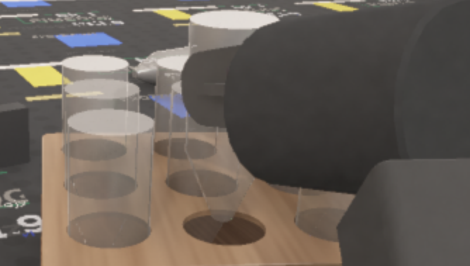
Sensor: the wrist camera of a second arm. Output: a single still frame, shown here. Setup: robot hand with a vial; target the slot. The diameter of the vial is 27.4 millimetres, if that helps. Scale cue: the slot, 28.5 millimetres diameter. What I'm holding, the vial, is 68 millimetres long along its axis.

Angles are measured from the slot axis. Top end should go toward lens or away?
away
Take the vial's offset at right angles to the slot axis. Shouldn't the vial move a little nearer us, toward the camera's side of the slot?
Yes
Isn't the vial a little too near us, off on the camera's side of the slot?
No
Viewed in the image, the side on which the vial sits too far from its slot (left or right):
Left
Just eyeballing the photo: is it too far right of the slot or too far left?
It's too far left.
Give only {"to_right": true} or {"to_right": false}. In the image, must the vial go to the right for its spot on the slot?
{"to_right": true}
